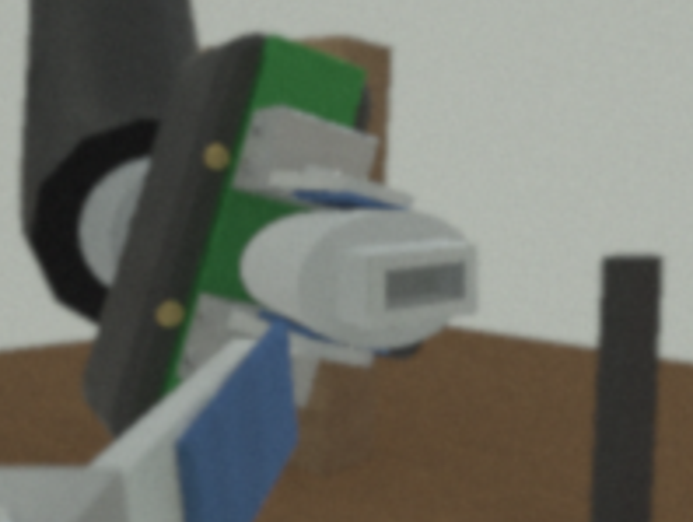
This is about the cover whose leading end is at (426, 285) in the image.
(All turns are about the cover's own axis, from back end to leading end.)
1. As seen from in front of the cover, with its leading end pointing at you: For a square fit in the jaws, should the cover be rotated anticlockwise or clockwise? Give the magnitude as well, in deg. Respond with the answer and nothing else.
clockwise, 18.4°

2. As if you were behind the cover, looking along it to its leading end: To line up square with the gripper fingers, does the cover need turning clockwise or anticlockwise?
anticlockwise
